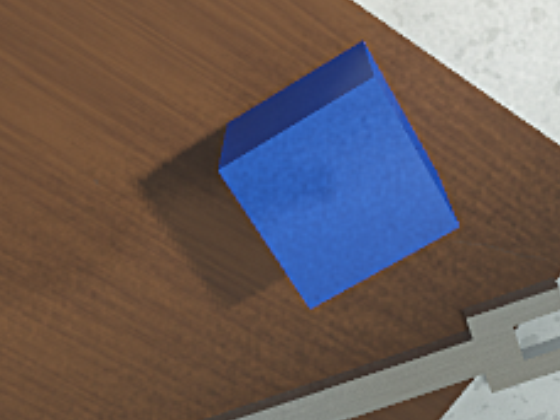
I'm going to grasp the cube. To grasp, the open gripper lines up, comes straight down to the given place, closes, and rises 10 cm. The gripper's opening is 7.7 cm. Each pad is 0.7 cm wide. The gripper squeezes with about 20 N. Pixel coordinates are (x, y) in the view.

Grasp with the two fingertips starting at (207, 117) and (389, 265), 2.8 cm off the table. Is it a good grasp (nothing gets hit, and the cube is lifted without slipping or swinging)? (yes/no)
yes
